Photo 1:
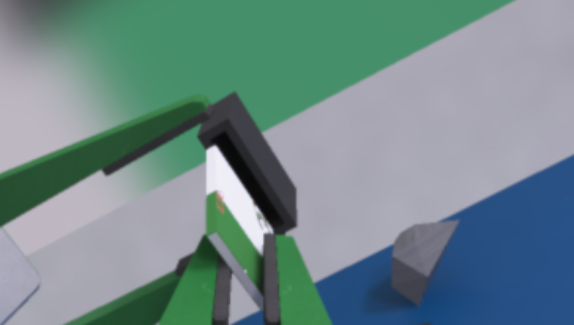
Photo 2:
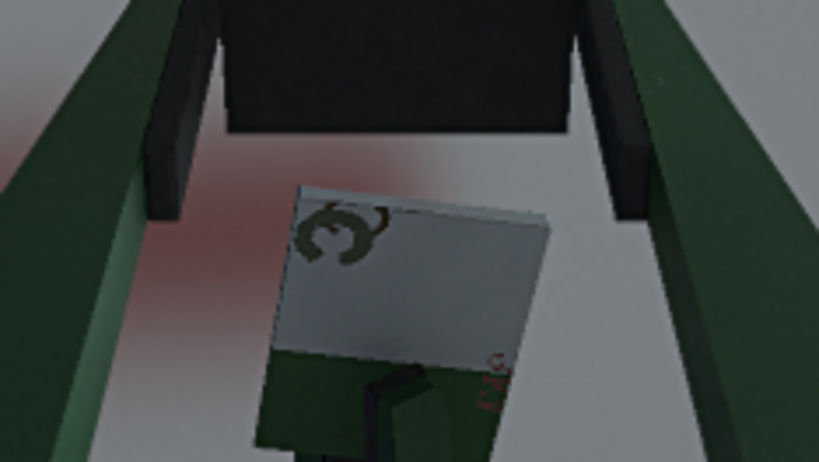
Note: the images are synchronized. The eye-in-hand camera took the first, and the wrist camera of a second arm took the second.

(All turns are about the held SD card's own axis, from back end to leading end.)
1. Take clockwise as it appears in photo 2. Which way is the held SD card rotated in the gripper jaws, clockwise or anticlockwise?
Clockwise

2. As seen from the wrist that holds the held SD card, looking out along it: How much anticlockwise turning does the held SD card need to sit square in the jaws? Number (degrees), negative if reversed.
-31

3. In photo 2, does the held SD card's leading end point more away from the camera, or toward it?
Toward

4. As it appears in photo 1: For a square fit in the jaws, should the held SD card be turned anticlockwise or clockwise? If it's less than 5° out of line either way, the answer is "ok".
Clockwise

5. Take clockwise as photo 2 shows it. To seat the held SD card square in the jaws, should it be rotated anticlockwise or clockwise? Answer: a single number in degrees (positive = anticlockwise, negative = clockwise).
31
